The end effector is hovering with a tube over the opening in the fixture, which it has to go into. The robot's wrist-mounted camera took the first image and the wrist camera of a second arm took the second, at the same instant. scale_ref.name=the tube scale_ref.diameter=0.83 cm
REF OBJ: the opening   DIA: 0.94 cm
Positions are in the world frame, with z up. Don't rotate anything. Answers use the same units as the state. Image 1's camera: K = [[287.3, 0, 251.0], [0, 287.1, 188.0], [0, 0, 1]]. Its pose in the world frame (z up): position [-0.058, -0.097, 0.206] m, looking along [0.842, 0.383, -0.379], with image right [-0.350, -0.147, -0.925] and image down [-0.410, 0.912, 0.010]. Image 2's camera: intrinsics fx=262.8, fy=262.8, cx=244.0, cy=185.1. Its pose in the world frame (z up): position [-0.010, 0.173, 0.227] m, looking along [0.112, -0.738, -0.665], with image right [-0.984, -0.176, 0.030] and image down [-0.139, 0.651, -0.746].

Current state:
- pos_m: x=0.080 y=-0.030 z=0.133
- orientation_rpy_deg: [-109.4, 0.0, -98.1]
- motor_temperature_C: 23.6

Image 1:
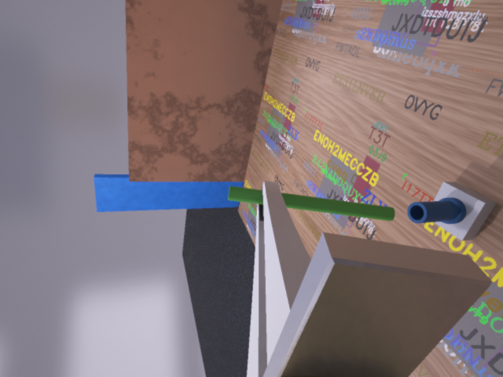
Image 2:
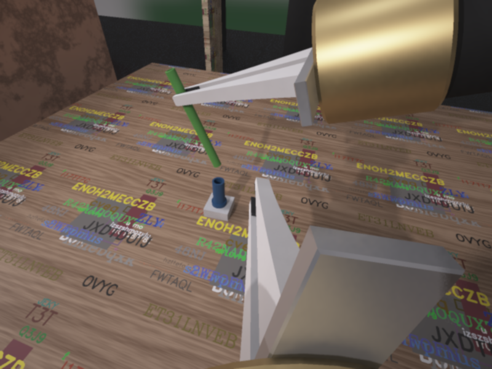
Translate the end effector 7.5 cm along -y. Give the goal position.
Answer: x=0.080 y=-0.105 z=0.133
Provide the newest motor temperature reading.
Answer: 23.6 C
